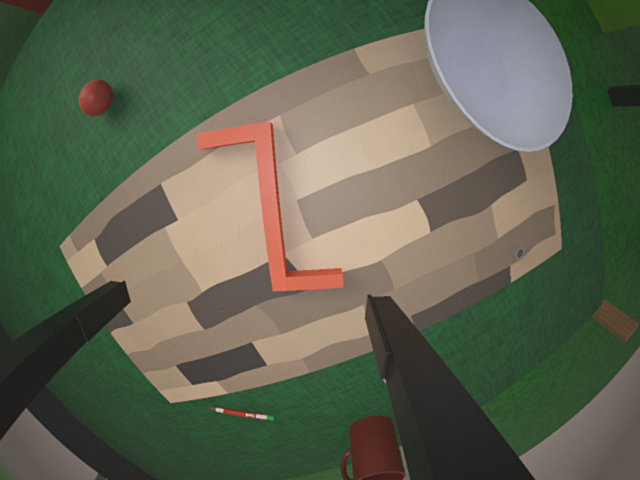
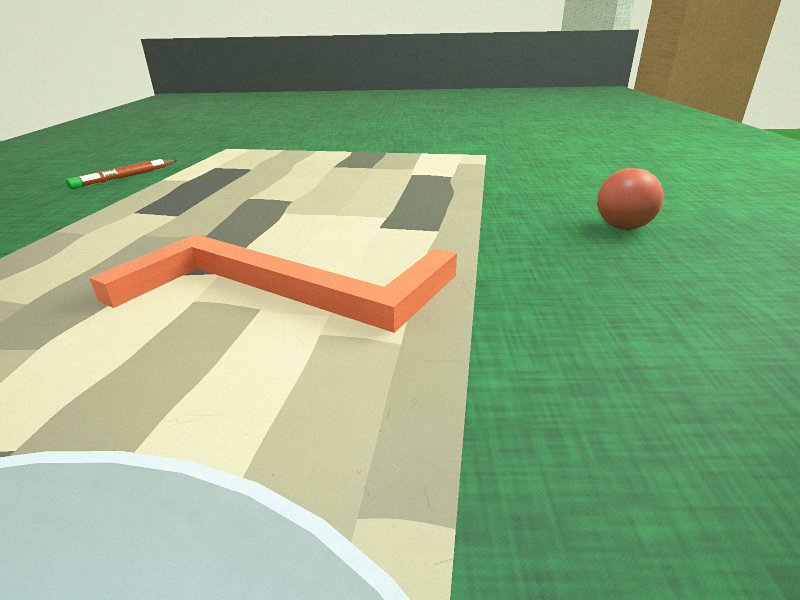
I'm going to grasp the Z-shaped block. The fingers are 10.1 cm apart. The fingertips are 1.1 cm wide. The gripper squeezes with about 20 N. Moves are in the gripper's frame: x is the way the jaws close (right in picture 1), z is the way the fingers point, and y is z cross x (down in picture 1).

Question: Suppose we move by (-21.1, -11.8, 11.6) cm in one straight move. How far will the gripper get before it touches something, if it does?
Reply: All the way

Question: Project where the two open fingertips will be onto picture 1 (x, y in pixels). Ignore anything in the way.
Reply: (55, 123) and (112, 102)

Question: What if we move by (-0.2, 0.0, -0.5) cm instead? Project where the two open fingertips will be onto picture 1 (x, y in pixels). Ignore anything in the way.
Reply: (119, 295) and (361, 313)

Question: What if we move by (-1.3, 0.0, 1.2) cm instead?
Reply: (122, 278) and (328, 291)

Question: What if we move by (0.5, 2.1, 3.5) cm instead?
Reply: (179, 296) and (359, 305)

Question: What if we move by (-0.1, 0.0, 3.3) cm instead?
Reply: (161, 263) and (352, 270)

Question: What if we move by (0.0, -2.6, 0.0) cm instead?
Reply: (116, 235) and (372, 240)

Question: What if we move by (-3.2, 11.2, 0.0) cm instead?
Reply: (150, 424) and (291, 451)

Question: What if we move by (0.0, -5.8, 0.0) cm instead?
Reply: (108, 156) and (378, 142)

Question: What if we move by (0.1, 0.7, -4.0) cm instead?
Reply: (79, 360) and (386, 405)
